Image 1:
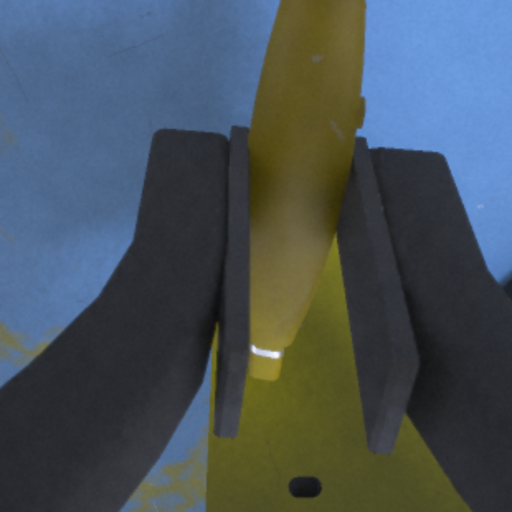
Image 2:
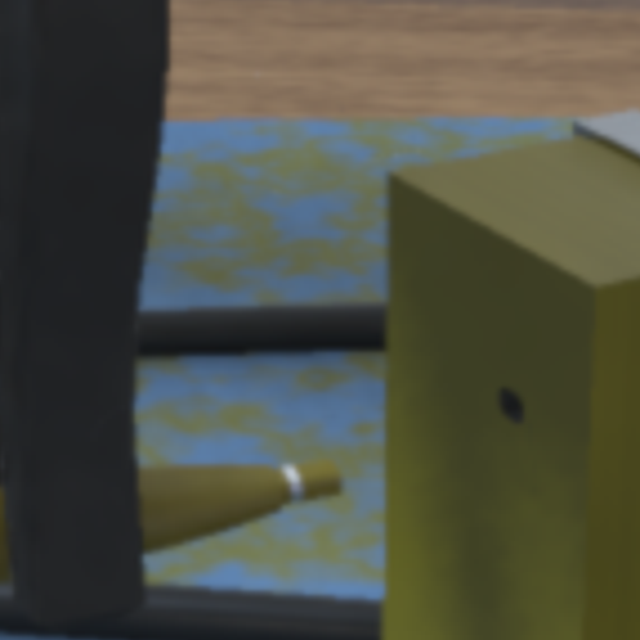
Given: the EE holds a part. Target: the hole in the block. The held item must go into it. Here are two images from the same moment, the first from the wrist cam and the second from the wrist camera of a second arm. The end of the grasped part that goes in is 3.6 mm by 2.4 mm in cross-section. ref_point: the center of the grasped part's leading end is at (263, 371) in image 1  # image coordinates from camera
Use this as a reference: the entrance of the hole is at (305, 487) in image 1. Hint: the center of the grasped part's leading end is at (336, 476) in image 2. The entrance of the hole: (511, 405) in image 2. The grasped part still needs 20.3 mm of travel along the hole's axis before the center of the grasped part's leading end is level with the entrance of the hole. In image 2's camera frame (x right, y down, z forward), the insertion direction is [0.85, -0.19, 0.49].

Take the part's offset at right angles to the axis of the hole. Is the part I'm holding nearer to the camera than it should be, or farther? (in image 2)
It's nearer than it should be.
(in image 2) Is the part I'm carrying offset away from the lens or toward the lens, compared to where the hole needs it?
It's offset toward the lens.
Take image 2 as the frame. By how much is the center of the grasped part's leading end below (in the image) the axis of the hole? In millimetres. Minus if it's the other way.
2
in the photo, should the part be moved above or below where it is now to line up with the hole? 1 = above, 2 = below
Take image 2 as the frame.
1
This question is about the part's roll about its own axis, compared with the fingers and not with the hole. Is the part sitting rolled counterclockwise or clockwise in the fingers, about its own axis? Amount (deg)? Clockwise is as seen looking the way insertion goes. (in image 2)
Clockwise, 7°
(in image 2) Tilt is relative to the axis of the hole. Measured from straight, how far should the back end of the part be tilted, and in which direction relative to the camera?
12°, toward the camera
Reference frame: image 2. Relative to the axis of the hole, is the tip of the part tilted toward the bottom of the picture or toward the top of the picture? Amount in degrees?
Down, 4°
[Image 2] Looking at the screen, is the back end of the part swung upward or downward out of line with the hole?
upward
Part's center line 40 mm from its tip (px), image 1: (315, 50)
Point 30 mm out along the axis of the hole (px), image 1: (282, 316)
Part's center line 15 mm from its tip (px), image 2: (169, 505)
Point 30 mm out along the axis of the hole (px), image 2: (221, 476)
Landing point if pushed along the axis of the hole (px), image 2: (529, 428)
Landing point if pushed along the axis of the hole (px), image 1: (280, 479)
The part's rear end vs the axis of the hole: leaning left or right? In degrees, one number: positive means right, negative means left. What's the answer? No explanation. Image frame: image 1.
13
